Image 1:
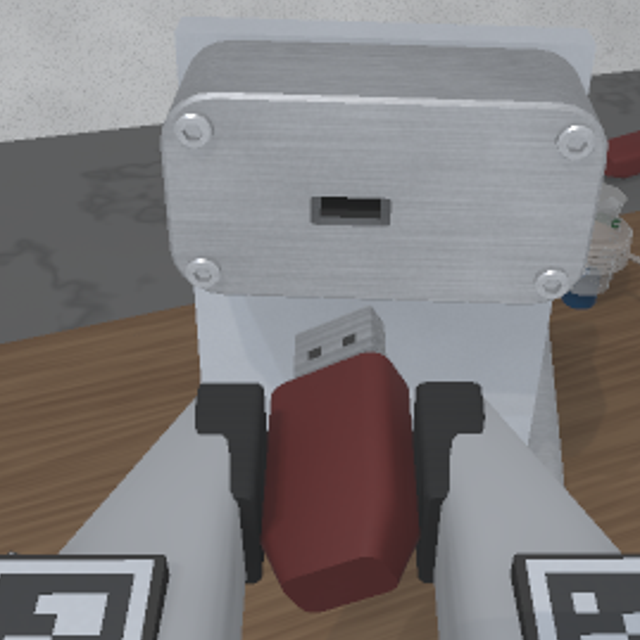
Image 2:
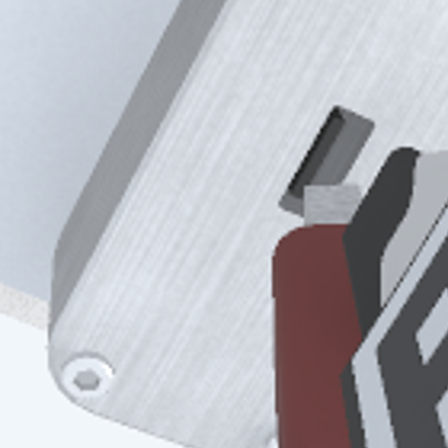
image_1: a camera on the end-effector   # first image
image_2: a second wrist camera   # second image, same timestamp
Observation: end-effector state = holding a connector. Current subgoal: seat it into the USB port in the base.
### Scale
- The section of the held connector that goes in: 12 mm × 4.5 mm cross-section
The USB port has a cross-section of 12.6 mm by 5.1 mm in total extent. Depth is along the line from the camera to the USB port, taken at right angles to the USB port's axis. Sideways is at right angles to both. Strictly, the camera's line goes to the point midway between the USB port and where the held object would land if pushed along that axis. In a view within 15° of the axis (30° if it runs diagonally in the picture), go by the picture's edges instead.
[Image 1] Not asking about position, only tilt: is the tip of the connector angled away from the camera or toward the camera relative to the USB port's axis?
toward

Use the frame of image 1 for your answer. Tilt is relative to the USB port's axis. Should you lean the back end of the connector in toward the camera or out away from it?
toward

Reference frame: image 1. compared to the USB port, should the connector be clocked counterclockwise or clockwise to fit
clockwise

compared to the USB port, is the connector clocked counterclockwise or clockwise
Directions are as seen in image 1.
counterclockwise

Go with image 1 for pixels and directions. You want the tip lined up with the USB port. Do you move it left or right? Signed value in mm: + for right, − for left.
0.8

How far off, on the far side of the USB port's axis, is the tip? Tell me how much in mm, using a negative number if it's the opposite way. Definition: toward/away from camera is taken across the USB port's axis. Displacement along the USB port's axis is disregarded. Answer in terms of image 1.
5.2

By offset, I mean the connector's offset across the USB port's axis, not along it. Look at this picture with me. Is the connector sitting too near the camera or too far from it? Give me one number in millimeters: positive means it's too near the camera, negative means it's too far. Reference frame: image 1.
-5.2 mm

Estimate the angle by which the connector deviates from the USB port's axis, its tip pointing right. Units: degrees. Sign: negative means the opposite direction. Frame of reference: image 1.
-2

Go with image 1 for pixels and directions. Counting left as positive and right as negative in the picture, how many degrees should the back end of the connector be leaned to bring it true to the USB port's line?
2°

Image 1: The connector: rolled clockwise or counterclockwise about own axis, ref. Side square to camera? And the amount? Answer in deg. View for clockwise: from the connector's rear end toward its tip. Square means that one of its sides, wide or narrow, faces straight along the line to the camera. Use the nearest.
28 deg counterclockwise

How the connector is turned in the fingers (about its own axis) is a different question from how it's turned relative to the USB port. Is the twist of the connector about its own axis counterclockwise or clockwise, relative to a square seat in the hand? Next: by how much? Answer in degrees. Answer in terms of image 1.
28 deg counterclockwise
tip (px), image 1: (339, 329)
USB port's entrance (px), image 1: (350, 211)
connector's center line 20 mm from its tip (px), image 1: (339, 437)
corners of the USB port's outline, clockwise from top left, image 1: (310, 196), (391, 198), (390, 226), (310, 224)
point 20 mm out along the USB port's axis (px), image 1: (347, 281)
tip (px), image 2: (331, 250)
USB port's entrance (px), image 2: (326, 165)
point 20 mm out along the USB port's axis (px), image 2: (368, 256)
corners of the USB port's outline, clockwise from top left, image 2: (334, 103), (377, 123), (318, 224), (276, 206)
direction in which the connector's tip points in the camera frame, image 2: [0.01, -0.22, 0.98]
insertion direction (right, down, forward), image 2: [-0.10, -0.24, 0.97]
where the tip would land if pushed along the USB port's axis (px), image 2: (286, 138)
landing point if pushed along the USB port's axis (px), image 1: (344, 239)
